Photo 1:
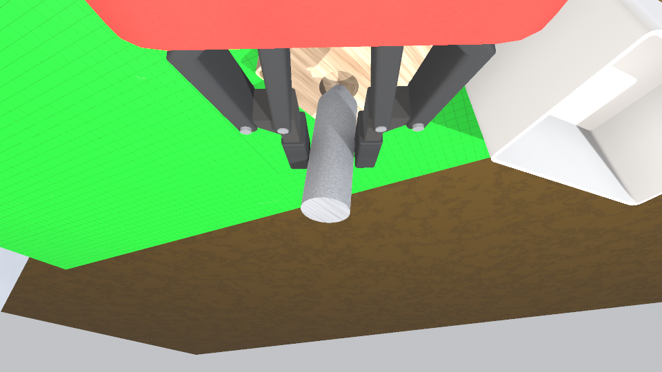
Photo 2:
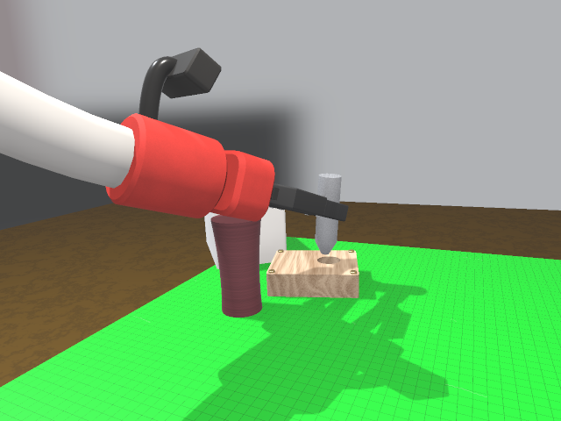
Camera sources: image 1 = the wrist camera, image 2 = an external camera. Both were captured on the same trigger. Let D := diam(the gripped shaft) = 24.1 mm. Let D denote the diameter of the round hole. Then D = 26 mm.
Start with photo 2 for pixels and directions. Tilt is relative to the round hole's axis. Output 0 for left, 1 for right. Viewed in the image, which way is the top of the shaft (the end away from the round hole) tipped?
1
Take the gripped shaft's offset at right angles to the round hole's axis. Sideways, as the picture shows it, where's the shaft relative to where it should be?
Too far left
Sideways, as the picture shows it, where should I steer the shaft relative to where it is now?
Further right
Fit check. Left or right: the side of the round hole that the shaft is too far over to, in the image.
Left
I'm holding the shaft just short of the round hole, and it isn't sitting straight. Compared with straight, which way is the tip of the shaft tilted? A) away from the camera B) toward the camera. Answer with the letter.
A
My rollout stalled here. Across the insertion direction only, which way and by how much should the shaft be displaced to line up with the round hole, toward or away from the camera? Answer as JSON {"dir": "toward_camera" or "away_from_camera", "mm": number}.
{"dir": "away_from_camera", "mm": 4}
